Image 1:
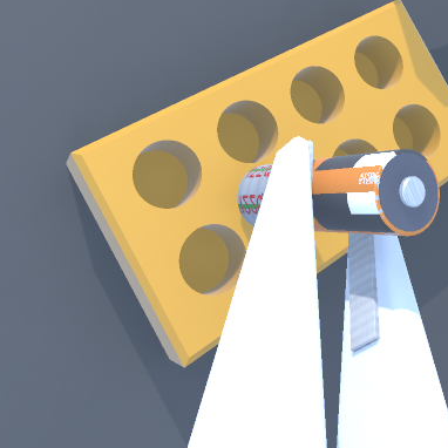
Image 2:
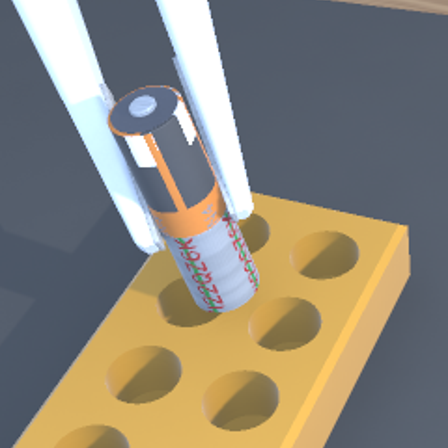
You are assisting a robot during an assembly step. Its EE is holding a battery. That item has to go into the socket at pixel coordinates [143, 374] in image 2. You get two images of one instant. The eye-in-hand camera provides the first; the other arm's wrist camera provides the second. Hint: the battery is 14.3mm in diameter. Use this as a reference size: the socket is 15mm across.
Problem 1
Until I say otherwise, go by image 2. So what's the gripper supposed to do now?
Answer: Tilt the battery's back end 10° to the right, pivoting on its tip. Shift the battery 19.9 mm to the left and 17.1 mm toward the viewer. Then guide it straight in.
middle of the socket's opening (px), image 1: x=358, y=168
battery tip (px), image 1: x=264, y=196
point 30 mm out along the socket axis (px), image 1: x=424, y=147
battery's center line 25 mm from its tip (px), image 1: x=325, y=194
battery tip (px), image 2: x=227, y=287
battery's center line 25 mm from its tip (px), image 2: x=188, y=204
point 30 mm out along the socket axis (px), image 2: x=115, y=266
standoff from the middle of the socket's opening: 1.3 mm
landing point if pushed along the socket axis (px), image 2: x=228, y=292
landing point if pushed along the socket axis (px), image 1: x=262, y=197
